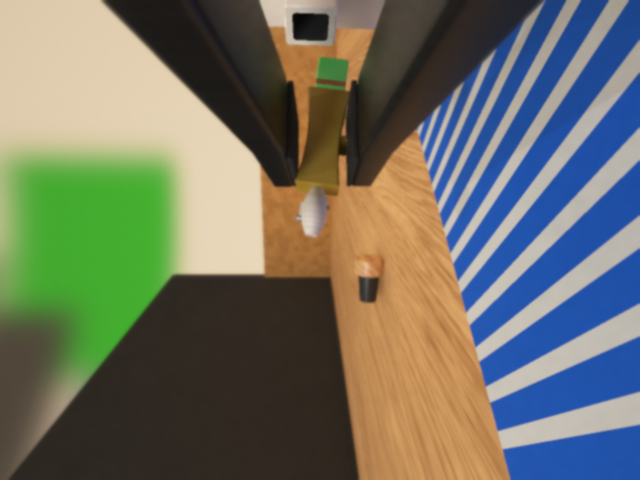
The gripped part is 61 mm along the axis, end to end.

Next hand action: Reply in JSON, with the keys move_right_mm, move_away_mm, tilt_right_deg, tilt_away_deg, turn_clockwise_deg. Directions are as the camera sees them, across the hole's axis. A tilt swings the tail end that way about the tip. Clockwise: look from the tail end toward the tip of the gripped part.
{"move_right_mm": -7.8, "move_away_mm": -10.0, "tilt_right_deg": 8, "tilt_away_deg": -5, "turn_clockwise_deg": 2}
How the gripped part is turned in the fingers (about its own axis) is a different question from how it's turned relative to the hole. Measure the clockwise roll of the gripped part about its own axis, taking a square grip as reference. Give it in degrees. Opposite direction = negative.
-0.1
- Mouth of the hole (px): (310, 27)
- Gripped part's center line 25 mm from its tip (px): (324, 133)
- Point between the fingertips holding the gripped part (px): (322, 153)
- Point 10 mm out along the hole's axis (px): (310, 54)
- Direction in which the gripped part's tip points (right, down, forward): [0.13, -0.98, 0.13]
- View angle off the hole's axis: 48.2°
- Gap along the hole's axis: 7.1 mm
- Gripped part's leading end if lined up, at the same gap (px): (310, 46)
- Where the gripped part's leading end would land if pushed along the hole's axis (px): (333, 48)
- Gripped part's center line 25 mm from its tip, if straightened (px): (334, 131)
